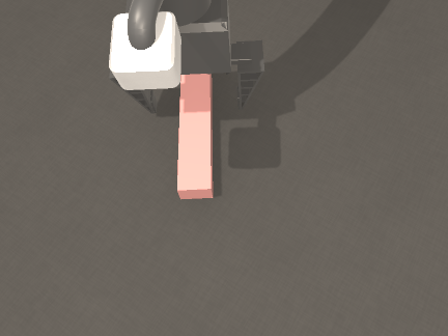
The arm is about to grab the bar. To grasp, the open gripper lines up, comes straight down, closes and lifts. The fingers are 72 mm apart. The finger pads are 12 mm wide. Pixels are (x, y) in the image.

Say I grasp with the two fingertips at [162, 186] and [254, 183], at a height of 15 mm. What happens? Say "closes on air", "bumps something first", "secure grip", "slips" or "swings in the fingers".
secure grip
